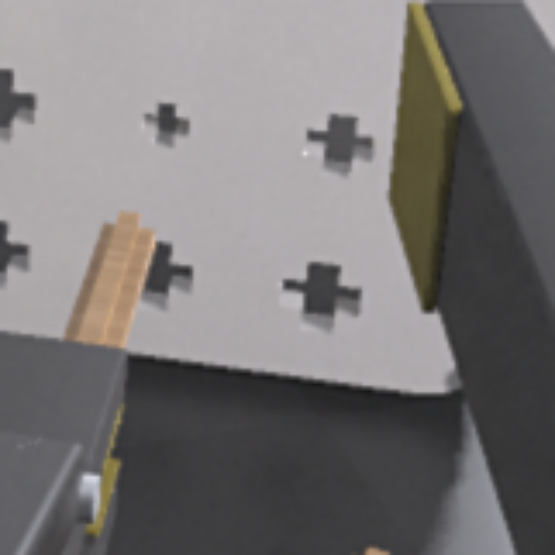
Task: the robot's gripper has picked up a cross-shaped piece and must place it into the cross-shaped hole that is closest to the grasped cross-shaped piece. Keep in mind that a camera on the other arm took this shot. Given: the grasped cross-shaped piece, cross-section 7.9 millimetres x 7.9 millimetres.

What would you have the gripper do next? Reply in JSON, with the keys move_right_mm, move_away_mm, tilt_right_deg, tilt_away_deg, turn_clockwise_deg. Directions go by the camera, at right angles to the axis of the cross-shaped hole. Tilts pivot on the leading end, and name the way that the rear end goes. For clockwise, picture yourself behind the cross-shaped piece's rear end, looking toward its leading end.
{"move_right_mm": 0.1, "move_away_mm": 0.0, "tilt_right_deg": 0, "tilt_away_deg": 0, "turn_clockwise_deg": 0}
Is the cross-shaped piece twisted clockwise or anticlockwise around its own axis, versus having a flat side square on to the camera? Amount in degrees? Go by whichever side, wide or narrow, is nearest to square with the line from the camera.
12° anticlockwise
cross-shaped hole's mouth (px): (165, 125)
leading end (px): (129, 233)
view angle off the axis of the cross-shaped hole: 26°
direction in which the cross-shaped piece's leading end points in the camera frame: [0.19, -0.42, 0.89]
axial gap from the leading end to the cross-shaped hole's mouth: 3.99 cm
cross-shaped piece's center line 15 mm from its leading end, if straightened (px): (113, 282)
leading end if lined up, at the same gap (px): (130, 233)
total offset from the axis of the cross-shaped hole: 0.01 cm
